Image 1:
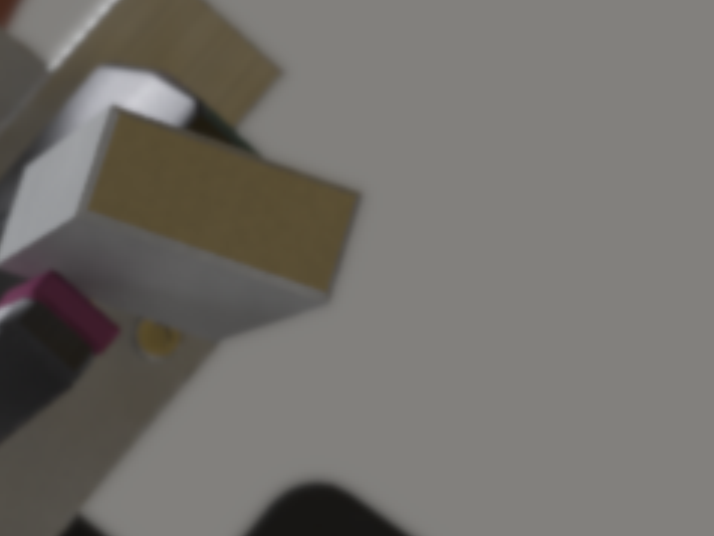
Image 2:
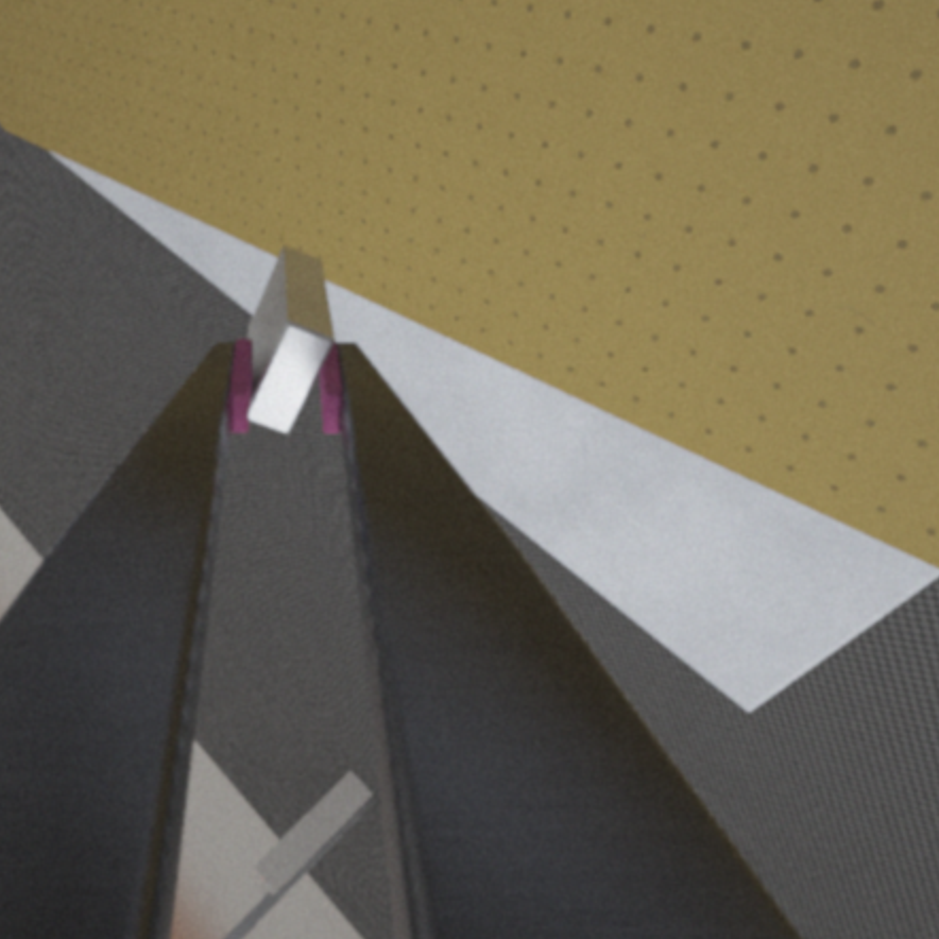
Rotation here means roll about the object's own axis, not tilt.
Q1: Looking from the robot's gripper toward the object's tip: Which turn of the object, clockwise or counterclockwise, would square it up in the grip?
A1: counterclockwise

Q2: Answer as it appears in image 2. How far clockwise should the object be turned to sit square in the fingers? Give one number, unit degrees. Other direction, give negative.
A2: -23

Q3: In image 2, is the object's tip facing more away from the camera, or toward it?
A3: away

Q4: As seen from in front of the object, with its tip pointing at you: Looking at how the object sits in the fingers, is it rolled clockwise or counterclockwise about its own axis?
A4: counterclockwise

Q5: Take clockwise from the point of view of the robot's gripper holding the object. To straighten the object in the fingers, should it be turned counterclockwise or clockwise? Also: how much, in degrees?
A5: counterclockwise, 23 degrees
